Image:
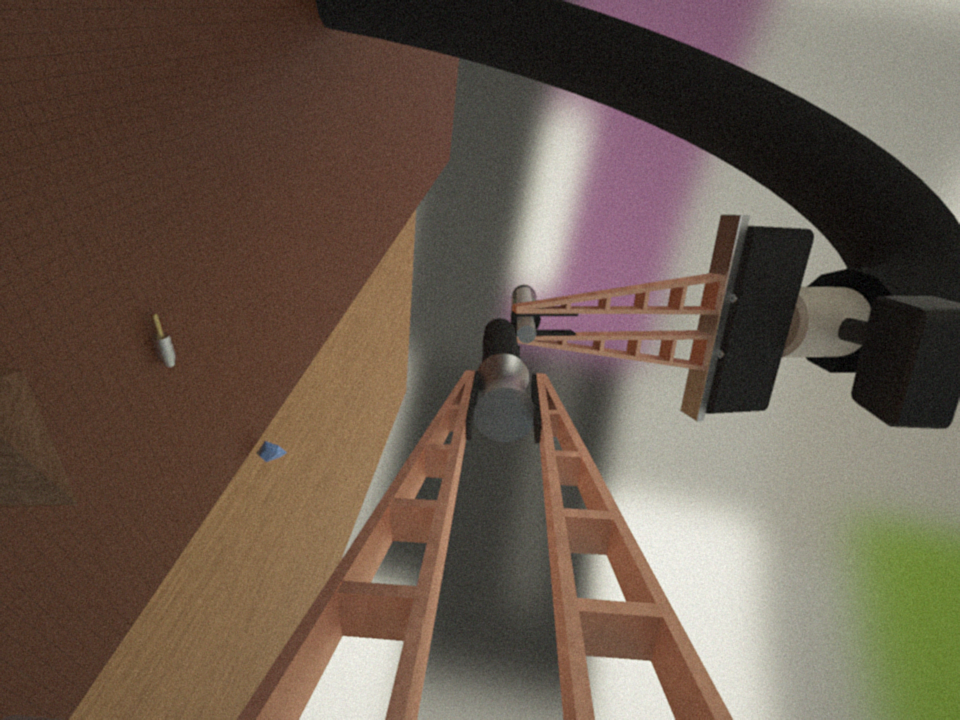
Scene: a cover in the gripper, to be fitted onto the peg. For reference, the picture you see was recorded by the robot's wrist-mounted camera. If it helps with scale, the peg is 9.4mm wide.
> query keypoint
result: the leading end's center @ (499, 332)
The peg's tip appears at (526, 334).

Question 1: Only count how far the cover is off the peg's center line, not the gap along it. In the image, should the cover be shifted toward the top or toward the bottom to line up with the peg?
Toward the bottom
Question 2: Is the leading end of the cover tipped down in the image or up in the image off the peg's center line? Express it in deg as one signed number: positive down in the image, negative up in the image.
-5
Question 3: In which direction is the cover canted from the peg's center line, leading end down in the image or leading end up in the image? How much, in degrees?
up, 5 degrees
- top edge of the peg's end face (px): (526, 325)
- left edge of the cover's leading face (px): (484, 332)
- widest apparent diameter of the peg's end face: 19 px
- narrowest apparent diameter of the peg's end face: 18 px
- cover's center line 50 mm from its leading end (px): (502, 375)
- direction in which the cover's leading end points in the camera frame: [0.02, -0.39, 0.92]
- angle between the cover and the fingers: 3 degrees
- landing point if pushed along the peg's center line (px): (499, 331)
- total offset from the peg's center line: 1.37 cm
